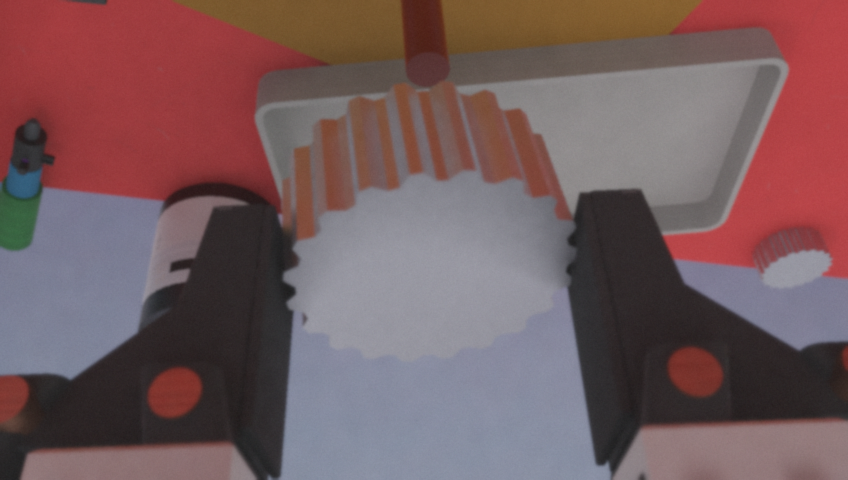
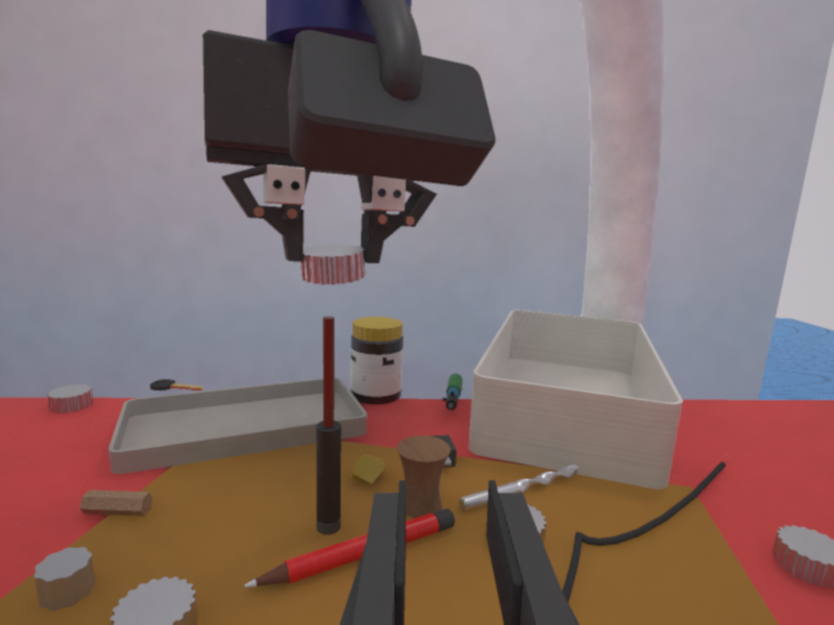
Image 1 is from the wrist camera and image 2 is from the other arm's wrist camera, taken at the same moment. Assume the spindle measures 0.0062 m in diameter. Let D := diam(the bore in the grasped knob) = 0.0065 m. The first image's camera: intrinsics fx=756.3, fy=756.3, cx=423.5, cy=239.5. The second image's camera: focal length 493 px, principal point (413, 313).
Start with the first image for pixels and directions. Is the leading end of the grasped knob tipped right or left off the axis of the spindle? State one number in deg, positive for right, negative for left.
-5
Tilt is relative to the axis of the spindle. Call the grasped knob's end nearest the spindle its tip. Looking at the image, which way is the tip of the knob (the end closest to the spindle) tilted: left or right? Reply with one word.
left
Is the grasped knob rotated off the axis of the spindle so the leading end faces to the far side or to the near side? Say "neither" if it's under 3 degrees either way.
far side
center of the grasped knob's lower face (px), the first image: (417, 191)
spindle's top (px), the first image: (427, 70)
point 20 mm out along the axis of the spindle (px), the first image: (438, 177)
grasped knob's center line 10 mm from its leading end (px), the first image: (429, 252)
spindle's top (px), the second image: (328, 317)
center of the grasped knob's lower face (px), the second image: (333, 276)
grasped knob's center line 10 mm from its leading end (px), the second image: (332, 257)
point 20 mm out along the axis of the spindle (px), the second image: (328, 280)
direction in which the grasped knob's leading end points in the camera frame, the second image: [0.01, 0.95, 0.32]
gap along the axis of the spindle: 21.9 mm
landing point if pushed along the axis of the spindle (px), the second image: (333, 317)
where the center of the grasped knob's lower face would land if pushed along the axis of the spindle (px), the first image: (408, 72)
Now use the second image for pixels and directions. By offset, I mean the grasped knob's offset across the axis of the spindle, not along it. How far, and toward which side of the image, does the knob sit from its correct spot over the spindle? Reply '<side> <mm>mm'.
right 2.6mm
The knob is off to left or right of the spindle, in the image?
Right
